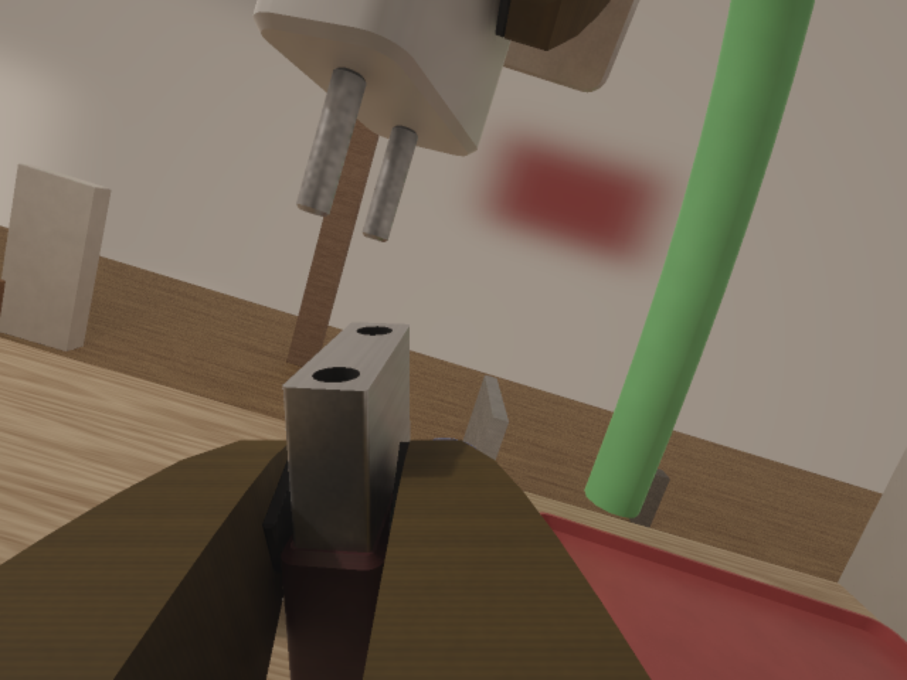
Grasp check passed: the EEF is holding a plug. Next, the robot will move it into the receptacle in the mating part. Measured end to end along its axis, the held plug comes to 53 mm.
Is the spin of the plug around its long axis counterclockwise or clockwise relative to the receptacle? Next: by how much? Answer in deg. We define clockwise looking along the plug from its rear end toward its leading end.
14° clockwise
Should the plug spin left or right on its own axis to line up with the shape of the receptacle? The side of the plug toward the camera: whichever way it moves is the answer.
Right
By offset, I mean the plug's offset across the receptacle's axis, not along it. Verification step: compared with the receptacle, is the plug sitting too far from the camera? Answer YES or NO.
YES
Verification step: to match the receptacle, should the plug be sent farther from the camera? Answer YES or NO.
NO
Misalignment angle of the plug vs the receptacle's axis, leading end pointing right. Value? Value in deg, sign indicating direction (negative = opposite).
-18
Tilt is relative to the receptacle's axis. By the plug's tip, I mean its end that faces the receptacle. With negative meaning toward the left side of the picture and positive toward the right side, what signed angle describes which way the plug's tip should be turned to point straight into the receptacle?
+18°
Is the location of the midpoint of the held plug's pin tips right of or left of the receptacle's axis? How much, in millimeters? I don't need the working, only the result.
1.0 mm left
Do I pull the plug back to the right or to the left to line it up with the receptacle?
right
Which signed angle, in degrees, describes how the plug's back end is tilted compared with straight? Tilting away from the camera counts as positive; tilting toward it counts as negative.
+7°
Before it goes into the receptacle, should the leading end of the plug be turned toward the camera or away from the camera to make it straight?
away
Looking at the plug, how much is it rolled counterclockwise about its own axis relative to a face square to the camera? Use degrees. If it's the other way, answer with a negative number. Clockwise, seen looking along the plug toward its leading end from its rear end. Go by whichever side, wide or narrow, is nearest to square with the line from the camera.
-30
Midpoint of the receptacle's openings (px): [357, 349]
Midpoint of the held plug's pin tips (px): [346, 227]
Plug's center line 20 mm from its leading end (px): [385, 92]
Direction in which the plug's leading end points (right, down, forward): [-0.30, 0.95, 0.09]
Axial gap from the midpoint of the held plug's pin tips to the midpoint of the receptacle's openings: 14.0 mm
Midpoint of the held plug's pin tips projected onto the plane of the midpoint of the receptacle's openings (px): [349, 320]
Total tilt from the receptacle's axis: 19°
